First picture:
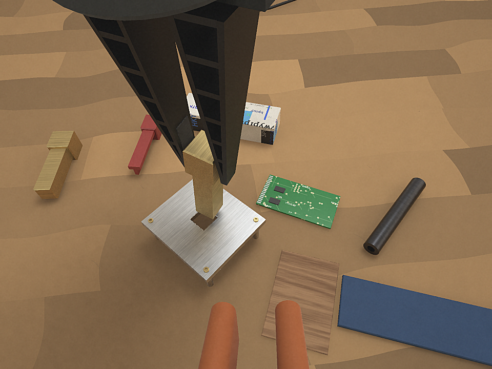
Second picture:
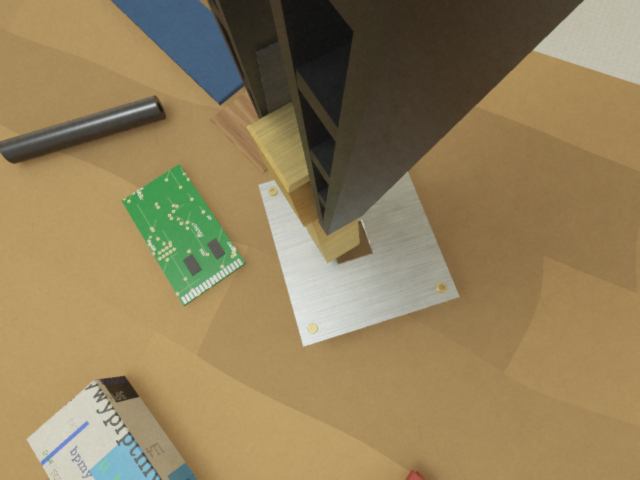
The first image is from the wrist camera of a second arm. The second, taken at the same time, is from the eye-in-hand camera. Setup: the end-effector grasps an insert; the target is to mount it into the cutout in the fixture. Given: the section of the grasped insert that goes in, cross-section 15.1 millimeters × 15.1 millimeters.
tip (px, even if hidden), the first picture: [209, 208]
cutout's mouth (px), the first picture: [203, 218]
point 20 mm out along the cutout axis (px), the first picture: [200, 203]
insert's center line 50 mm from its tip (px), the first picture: [207, 168]
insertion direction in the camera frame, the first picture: [0.03, 0.60, 0.80]
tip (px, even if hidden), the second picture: [333, 239]
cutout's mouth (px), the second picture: [349, 241]
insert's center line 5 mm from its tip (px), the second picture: [332, 235]
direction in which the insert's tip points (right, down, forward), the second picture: [0.12, 0.34, 0.93]
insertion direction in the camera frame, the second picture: [0.06, 0.28, 0.96]
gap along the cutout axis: 7.1 mm
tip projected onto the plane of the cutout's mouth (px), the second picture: [334, 244]
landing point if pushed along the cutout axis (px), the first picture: [210, 213]
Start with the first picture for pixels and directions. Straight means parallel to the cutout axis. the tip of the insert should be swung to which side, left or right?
right
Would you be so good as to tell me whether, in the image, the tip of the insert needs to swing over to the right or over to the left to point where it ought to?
It needs to swing 5° over to the right.
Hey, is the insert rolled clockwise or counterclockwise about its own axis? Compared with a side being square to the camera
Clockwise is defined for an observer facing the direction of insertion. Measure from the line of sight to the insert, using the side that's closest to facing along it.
clockwise
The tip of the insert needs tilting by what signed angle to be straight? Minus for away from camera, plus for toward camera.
+2°
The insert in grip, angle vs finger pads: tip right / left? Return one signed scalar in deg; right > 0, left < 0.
-6
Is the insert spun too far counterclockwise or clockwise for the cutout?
Counterclockwise
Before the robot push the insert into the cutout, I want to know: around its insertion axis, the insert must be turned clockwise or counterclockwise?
Clockwise
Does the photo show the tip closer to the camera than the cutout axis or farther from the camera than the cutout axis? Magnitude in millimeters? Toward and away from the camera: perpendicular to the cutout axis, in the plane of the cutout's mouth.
farther, 2.9 mm
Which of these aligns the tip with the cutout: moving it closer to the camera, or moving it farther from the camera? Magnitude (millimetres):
closer, 2.9 mm
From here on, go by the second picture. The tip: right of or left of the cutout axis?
left
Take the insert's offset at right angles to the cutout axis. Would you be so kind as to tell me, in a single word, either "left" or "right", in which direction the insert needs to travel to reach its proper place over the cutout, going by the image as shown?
right
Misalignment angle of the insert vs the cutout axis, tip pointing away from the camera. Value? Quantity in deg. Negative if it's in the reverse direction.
-4
